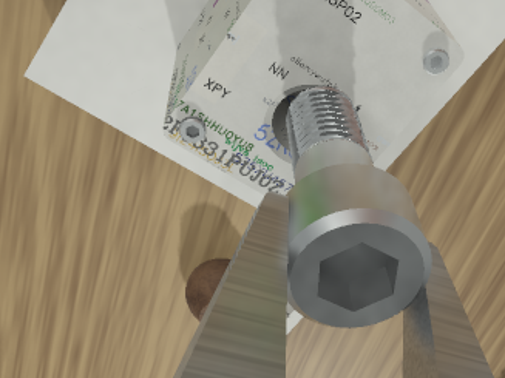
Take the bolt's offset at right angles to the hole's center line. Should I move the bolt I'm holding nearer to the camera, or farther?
I should move it farther.

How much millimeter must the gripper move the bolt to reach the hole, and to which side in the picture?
3 mm to the left

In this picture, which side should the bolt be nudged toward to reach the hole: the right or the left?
It should be nudged toward the left.
